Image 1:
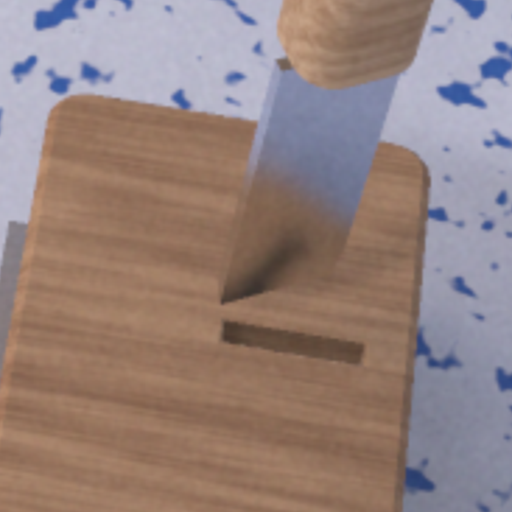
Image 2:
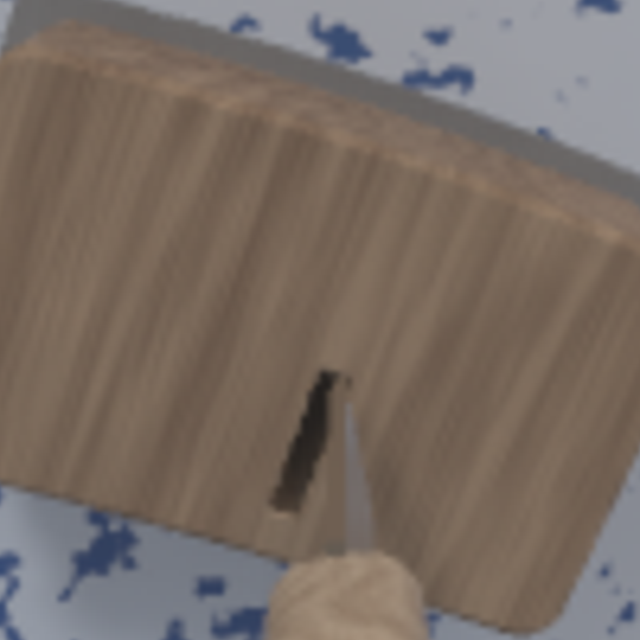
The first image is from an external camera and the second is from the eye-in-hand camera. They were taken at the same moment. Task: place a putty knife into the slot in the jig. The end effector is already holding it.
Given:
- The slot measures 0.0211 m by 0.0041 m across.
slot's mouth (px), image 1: [294, 341]
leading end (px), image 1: [274, 286]
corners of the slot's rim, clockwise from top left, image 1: [225, 318], [366, 342], [364, 364], [222, 340]
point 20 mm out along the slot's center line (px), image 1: [315, 261]
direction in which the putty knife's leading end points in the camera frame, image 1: [-0.05, 0.58, 0.82]
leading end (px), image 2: [353, 442]
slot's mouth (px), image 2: [308, 445]
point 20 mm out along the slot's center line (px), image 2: [310, 497]
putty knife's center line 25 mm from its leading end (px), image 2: [352, 511]
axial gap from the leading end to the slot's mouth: 6.5 mm
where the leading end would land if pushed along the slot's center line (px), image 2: [351, 426]
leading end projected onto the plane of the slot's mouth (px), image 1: [267, 312]
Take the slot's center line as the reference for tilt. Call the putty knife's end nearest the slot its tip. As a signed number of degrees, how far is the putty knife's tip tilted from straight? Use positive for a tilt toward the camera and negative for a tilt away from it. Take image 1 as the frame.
-2°
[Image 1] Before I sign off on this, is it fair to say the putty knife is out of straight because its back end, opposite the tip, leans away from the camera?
No
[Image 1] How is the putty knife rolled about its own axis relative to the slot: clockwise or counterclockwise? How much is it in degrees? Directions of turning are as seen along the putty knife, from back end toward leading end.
30° counterclockwise
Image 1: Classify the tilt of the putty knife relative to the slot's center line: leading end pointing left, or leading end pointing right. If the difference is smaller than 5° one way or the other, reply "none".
none
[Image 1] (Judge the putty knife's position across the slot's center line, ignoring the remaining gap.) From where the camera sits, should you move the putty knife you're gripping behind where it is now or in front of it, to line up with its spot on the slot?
In front
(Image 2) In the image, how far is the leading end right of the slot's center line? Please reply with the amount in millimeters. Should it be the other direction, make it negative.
5.8
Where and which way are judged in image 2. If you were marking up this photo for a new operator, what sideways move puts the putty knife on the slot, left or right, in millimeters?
Left, 5.8 mm
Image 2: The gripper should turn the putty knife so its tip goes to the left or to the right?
So the tip goes to the left.
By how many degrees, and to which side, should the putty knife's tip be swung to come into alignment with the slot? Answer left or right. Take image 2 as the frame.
2 degrees, left
